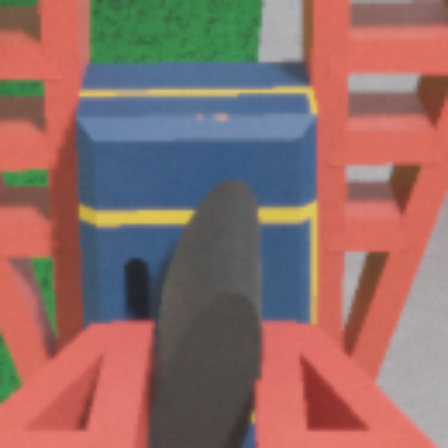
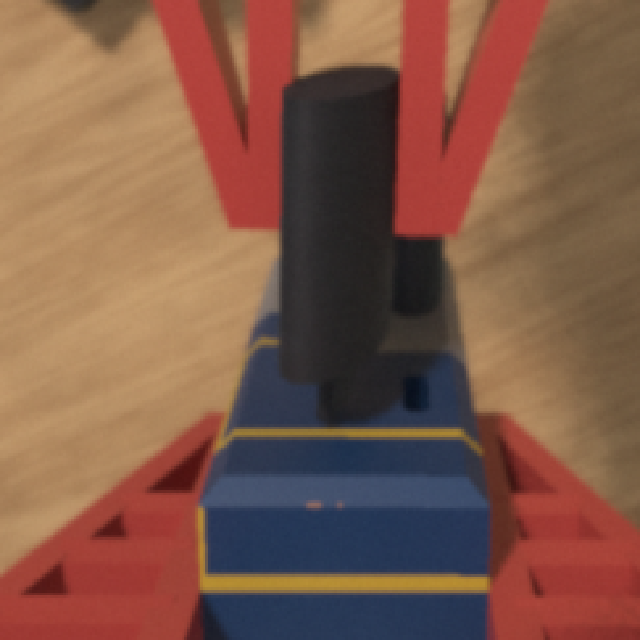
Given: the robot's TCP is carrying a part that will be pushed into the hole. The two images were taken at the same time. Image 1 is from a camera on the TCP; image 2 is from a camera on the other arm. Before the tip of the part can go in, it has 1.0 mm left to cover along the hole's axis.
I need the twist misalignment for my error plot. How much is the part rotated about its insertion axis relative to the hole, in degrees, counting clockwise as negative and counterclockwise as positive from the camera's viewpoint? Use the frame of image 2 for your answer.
-16°
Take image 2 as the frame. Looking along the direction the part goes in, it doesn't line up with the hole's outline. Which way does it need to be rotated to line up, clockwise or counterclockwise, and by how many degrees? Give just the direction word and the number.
counterclockwise 16
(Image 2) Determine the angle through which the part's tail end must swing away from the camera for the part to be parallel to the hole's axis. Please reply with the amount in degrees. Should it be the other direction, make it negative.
0
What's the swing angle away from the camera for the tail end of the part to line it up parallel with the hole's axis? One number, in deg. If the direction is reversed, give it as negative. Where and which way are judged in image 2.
0
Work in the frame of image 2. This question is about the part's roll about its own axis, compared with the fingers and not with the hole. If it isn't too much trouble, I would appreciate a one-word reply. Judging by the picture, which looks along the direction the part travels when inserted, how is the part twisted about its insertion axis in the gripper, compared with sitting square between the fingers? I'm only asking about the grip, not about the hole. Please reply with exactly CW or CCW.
CW
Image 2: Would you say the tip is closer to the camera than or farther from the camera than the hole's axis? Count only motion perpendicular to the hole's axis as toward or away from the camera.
Closer
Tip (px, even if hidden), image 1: (210, 251)
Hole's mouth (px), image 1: (137, 299)
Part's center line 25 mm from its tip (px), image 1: (204, 403)
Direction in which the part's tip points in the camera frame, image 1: [0.02, -0.28, 0.96]
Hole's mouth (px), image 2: (416, 393)
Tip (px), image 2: (335, 406)
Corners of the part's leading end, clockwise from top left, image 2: (341, 389), (355, 391), (329, 424), (314, 421)
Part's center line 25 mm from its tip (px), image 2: (343, 89)
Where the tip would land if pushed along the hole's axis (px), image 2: (335, 417)
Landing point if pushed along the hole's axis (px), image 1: (210, 246)
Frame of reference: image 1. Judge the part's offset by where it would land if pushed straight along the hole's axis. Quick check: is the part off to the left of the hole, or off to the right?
It's off to the right.
